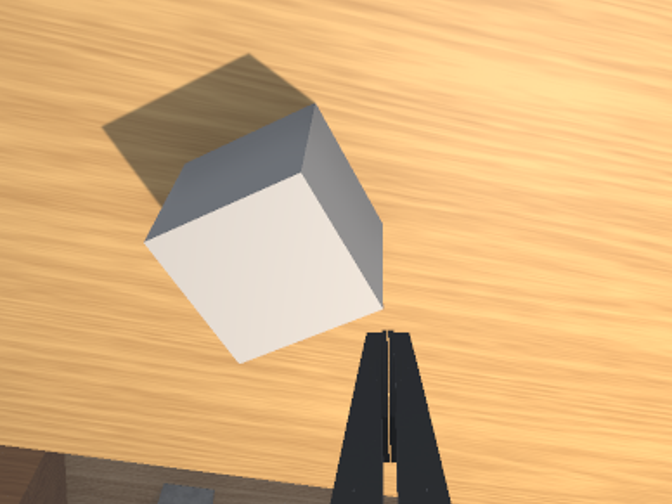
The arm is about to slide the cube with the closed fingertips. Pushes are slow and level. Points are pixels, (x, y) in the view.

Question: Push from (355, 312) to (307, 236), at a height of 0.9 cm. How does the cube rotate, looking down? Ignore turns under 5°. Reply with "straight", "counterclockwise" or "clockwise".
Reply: straight
